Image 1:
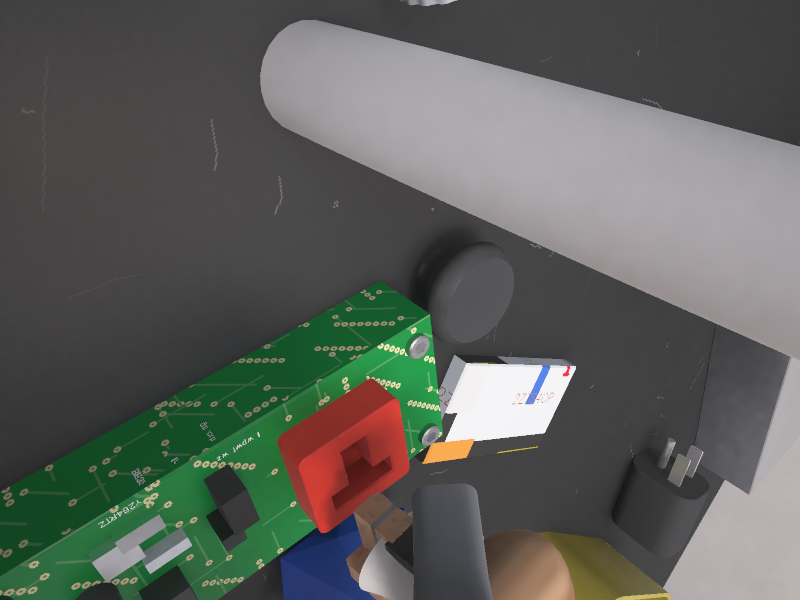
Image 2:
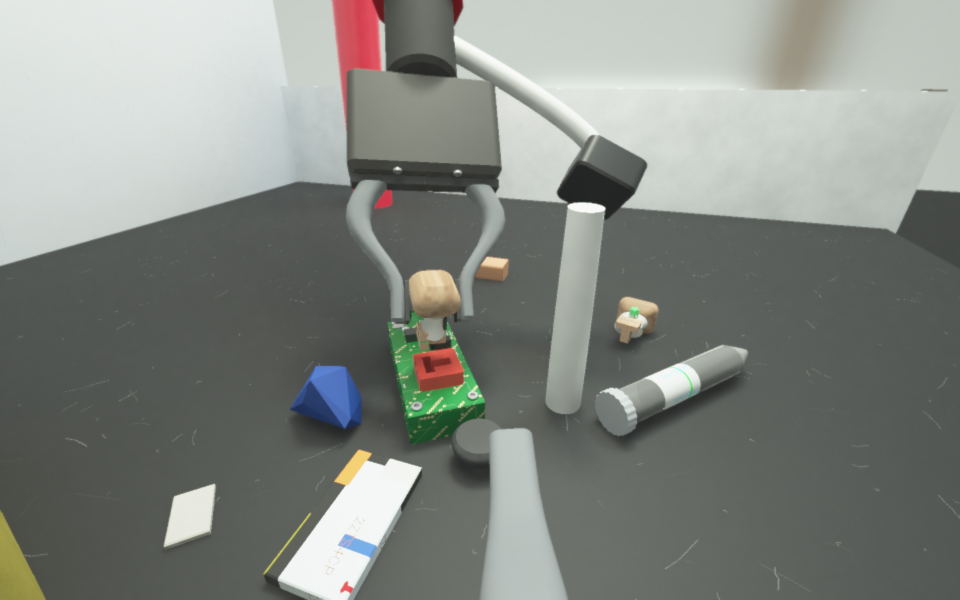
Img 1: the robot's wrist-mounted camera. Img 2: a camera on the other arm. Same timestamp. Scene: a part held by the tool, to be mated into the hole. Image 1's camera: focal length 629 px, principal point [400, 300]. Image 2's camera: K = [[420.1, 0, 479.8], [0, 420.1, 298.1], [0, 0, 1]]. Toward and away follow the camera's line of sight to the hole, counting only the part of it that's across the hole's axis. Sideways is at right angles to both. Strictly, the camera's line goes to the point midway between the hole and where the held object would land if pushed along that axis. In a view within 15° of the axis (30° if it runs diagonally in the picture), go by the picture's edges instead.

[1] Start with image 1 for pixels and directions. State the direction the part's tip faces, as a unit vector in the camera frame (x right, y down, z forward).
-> [-0.70, -0.31, 0.64]
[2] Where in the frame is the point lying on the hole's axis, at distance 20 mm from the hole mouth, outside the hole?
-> [419, 529]
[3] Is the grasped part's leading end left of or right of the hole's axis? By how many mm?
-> Left, 6 mm
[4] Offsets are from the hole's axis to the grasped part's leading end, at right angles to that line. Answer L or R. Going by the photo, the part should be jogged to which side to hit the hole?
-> R
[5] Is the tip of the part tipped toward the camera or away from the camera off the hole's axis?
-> Away
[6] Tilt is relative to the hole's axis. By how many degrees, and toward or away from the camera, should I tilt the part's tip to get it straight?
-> 2 degrees, toward the camera.
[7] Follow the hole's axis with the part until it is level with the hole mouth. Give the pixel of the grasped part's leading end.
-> [338, 489]
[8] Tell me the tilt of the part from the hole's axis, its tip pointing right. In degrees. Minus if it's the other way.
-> -7
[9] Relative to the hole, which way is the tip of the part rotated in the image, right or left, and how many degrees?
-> Left, 7 degrees
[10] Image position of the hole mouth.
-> [360, 468]
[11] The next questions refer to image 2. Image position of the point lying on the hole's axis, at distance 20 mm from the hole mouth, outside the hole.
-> [436, 333]
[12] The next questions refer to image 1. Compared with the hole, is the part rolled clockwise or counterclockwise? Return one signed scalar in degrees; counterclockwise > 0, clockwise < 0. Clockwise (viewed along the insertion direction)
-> -1
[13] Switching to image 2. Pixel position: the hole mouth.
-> [437, 362]
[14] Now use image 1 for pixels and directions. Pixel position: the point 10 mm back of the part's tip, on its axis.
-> [405, 553]
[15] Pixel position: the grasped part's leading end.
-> [370, 524]
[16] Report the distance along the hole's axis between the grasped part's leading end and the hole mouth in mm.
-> 12 mm
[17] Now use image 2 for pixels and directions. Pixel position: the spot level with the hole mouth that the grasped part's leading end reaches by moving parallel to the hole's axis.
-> [432, 357]
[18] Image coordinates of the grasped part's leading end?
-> [431, 340]
